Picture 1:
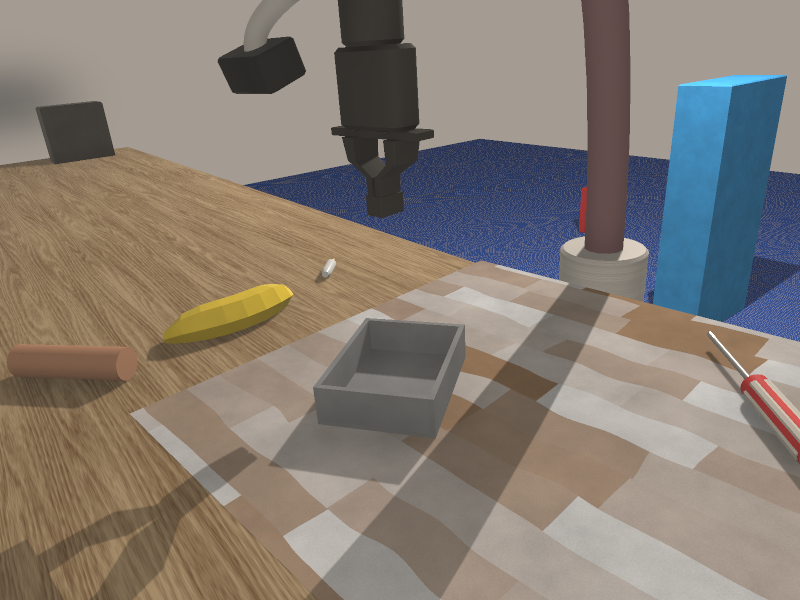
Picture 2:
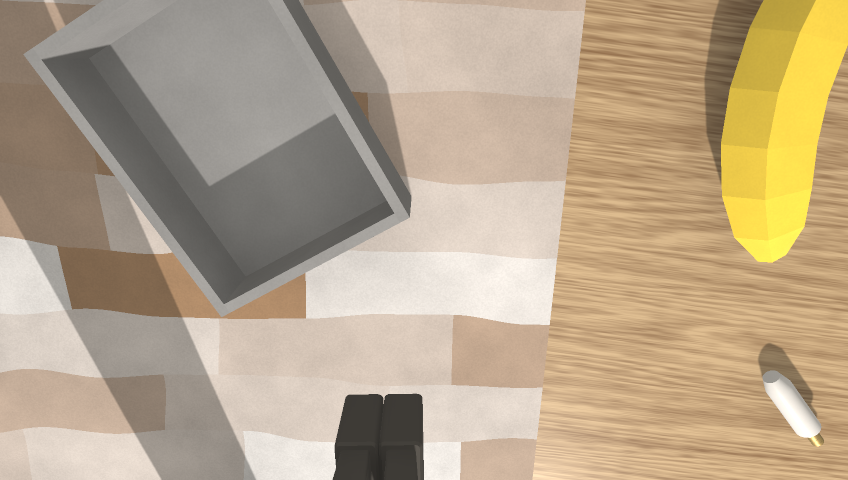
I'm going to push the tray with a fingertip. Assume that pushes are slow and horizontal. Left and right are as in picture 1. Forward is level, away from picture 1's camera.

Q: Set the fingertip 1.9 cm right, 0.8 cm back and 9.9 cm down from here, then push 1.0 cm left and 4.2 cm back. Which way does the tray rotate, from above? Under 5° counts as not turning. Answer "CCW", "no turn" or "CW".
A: no turn
